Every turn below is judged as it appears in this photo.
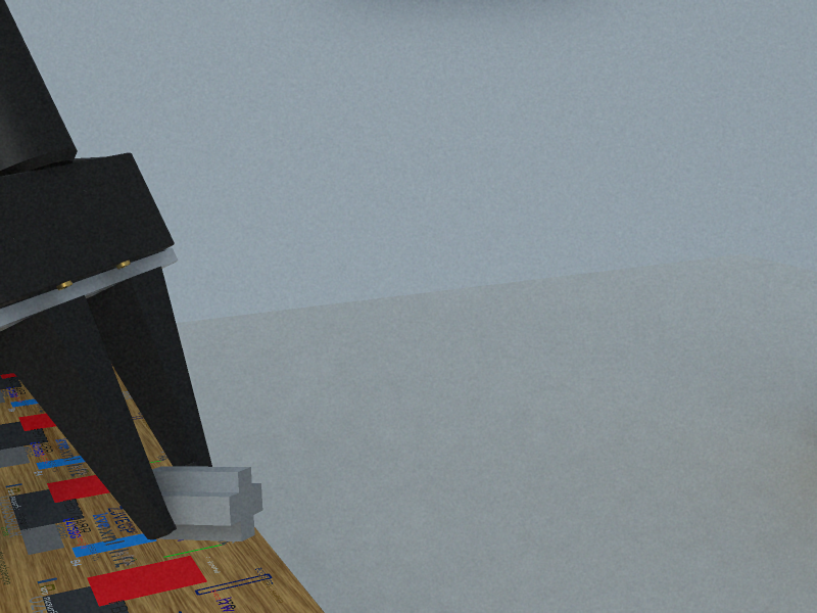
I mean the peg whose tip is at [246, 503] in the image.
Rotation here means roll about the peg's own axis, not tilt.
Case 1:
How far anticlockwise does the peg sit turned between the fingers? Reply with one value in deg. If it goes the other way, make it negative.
-11
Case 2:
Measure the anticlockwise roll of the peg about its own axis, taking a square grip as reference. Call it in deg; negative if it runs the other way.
-11
